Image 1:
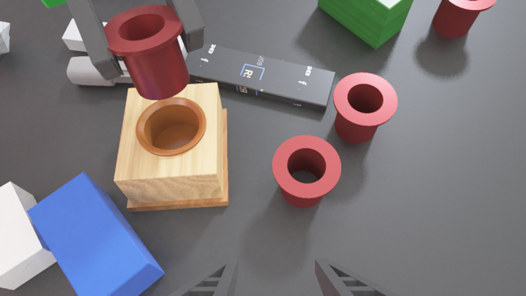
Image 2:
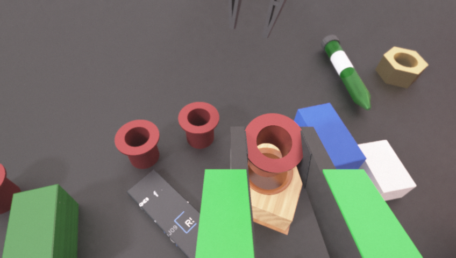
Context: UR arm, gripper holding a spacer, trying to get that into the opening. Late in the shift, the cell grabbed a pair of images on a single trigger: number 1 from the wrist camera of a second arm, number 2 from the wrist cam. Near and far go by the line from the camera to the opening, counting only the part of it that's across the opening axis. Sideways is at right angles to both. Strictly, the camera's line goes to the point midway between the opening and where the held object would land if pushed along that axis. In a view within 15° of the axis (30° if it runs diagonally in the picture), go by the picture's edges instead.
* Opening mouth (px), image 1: (170, 124)
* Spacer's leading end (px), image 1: (163, 81)
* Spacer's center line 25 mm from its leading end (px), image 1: (144, 34)
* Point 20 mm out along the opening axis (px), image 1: (160, 99)
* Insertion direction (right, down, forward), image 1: [0.03, 0.52, 0.85]
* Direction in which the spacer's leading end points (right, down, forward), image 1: [0.10, 0.64, 0.76]
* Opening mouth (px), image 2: (267, 169)
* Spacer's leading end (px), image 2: (266, 157)
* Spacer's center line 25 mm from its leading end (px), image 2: (273, 143)
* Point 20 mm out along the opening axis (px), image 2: (271, 156)
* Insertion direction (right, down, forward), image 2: [0.00, 0.54, 0.84]
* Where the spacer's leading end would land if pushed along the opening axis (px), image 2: (262, 174)
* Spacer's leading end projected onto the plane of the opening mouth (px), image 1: (175, 115)

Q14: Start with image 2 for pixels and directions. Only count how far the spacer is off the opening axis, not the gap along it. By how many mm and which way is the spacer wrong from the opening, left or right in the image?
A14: 2 mm left

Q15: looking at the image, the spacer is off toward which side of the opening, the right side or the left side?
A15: the left side

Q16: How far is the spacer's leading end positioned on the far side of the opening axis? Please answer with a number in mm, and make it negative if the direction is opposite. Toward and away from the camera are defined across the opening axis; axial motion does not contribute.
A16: -5

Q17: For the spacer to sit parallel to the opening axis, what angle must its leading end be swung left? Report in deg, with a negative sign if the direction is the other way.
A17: -3

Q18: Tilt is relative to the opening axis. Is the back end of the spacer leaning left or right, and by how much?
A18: Right, 3°

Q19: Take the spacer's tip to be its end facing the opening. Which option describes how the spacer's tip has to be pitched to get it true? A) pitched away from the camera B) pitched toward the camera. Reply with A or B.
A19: B

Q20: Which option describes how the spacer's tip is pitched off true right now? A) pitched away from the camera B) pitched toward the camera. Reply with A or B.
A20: A

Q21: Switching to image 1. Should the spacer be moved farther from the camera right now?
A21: No
